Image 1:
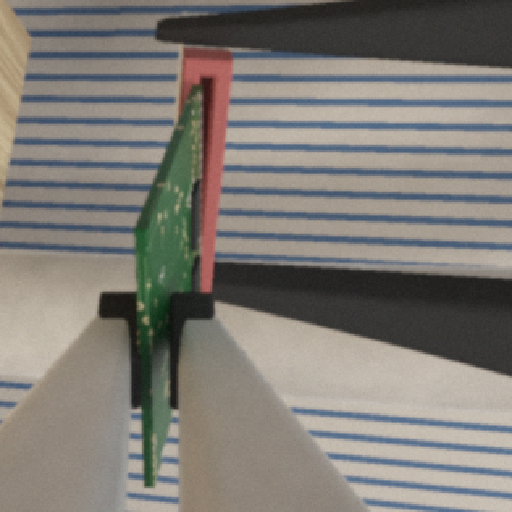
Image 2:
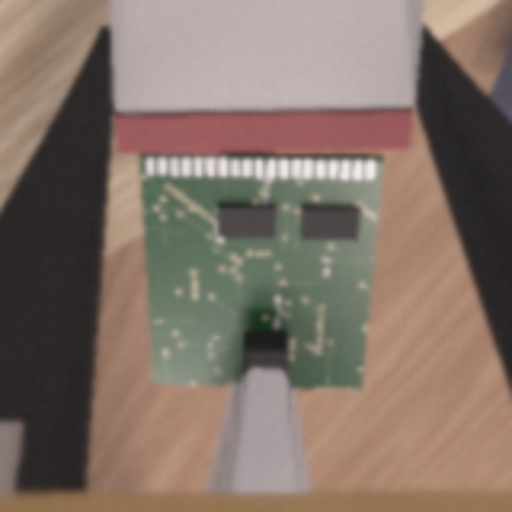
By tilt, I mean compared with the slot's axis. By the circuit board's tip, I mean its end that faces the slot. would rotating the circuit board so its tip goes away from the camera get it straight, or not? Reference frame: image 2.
yes
